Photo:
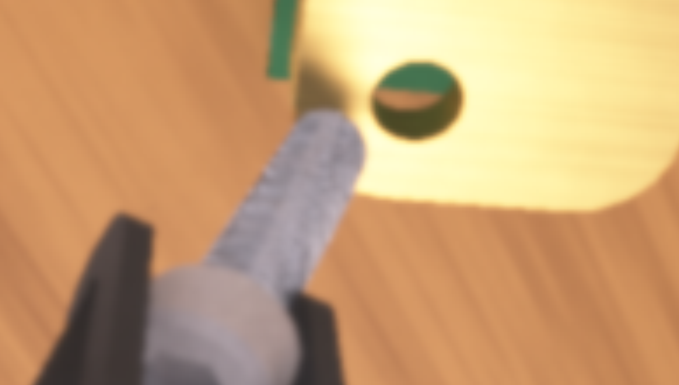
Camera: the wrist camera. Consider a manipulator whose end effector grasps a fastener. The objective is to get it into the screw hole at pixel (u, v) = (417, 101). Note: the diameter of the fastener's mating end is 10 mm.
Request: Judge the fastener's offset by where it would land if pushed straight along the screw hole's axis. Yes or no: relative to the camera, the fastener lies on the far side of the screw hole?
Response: Yes
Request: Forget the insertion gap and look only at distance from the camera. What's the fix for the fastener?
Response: Move it toward the camera.
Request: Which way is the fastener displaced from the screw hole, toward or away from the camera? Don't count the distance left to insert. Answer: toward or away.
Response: away
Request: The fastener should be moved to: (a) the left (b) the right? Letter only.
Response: b
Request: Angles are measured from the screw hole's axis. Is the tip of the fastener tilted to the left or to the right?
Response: The tip is tilted to the right.
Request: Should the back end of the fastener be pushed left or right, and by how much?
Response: Right, 15°
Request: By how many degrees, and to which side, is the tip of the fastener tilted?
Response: 15° to the right
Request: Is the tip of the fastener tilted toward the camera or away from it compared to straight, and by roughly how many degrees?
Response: Away from the camera, 11°
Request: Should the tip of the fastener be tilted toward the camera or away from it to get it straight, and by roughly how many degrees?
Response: Toward the camera, 11°
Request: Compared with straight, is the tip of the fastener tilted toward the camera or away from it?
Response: The tip is tilted 11° away from the camera.
